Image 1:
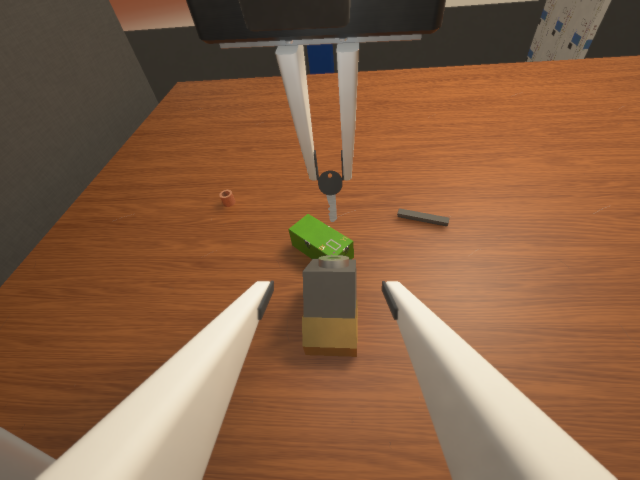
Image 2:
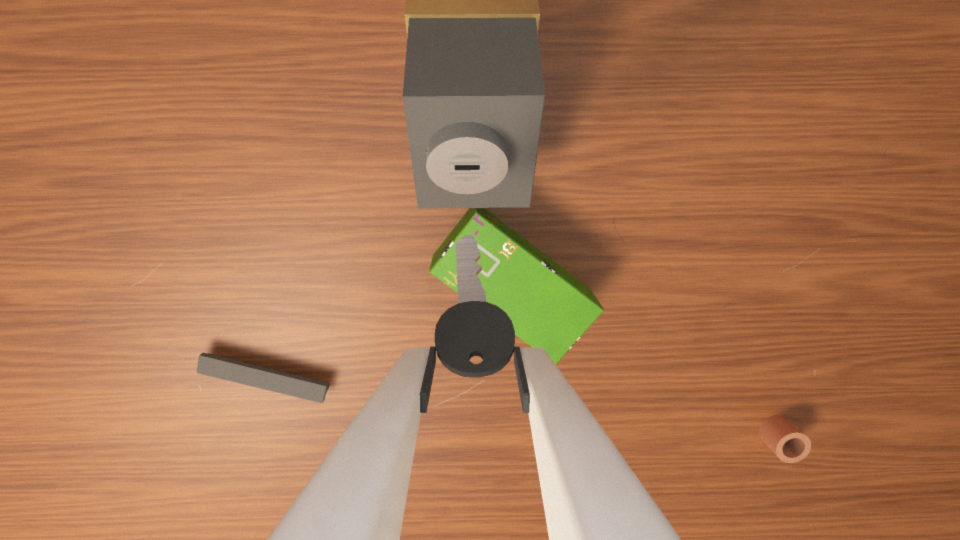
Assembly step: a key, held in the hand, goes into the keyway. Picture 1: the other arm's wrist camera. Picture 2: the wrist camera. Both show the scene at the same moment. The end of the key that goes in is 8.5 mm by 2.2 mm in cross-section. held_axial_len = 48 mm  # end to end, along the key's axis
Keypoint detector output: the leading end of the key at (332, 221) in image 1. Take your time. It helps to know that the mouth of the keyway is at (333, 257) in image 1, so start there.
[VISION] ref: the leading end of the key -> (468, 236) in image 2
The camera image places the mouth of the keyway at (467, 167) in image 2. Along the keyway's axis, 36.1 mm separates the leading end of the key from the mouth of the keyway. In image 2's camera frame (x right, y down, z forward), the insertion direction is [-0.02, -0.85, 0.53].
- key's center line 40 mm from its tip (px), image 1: (330, 179)
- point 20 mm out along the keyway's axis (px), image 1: (333, 237)
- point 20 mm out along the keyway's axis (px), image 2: (467, 210)
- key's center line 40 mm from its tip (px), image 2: (475, 348)
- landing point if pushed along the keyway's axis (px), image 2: (467, 155)
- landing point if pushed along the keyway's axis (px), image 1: (333, 259)
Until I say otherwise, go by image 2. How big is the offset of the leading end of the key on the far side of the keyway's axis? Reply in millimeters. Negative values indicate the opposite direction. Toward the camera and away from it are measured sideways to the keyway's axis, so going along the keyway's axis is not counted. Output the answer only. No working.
-6.3
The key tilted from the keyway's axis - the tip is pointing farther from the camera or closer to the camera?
farther
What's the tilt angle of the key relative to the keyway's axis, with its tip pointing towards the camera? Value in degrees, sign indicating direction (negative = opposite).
-2.2
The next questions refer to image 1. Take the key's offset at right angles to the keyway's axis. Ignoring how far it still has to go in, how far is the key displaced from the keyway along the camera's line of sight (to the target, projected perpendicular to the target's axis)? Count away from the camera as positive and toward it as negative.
-6.2 mm
